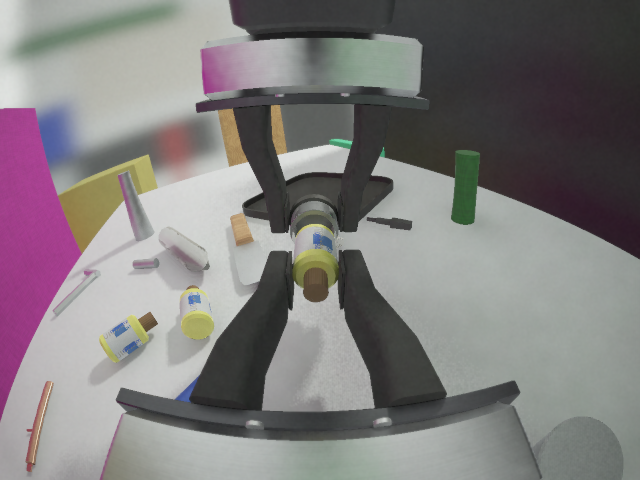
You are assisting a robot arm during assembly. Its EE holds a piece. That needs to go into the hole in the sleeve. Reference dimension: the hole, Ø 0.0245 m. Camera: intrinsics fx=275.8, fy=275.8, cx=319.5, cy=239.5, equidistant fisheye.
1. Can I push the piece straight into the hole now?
Yes. It's lined up and straight, so guide it straight in.
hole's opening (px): x=314, y=232
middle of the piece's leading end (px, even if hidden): x=315, y=239
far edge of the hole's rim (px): x=314, y=249
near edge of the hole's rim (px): x=313, y=214
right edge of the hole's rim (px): x=334, y=231
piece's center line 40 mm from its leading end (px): x=315, y=283
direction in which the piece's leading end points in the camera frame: [-0.02, -0.51, 0.86]
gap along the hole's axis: 8.6 mm
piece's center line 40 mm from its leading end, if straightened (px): x=316, y=283
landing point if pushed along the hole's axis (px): x=314, y=232
